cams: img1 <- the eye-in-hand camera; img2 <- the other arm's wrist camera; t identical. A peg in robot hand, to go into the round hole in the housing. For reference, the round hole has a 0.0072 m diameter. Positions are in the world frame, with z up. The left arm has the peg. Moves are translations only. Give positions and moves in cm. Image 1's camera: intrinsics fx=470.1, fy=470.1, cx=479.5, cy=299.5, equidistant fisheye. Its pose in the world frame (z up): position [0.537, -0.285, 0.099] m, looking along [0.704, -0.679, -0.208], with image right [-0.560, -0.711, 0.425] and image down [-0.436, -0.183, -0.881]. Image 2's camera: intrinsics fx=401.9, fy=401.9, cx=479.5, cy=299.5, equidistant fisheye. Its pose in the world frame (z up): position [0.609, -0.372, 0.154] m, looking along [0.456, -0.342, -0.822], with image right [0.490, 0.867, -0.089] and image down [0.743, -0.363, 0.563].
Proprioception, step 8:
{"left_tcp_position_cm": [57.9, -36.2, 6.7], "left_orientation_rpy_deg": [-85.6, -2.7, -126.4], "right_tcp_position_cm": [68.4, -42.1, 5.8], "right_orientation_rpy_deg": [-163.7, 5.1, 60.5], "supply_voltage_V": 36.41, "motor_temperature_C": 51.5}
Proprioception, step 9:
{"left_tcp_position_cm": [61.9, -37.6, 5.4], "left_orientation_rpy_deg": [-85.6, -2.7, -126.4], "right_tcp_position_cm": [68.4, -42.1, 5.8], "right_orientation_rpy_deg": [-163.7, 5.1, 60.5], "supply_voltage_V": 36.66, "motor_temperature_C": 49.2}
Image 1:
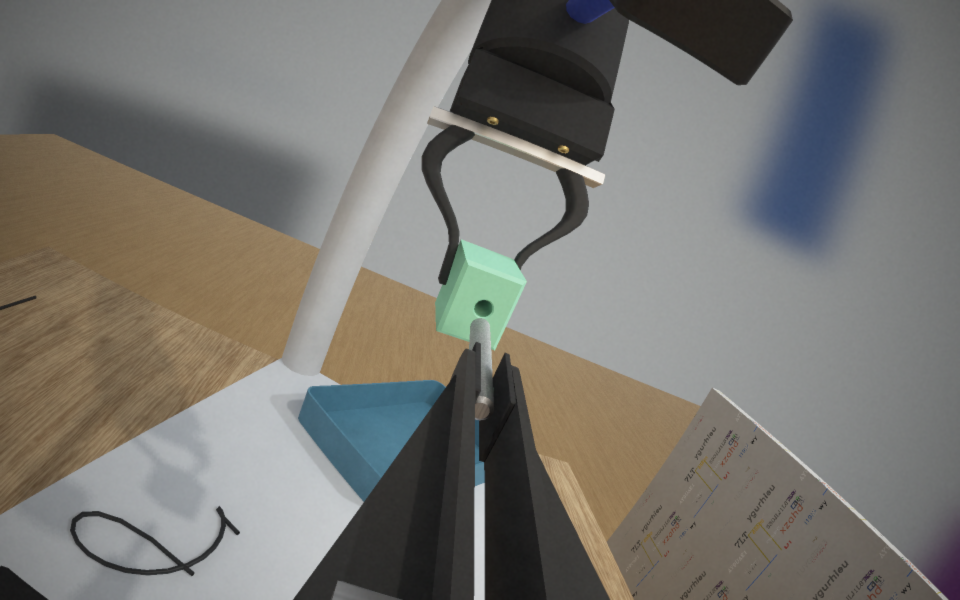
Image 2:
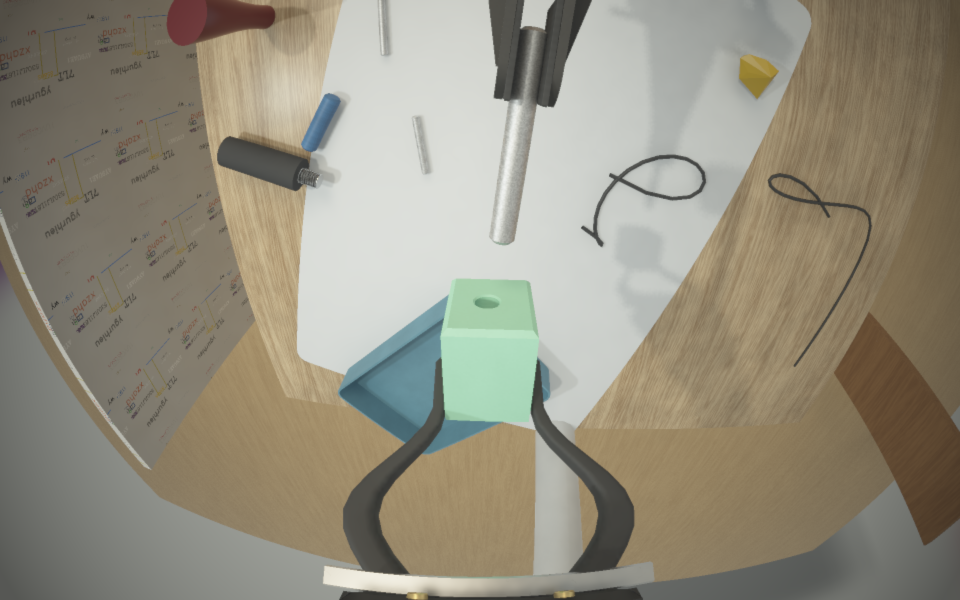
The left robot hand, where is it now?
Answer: [61.9, -37.6, 5.4]
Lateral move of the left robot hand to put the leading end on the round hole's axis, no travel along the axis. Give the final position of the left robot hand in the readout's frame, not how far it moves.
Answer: [61.7, -37.9, 5.4]
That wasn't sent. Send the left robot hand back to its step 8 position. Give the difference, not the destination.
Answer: [-4.0, 1.4, 1.3]
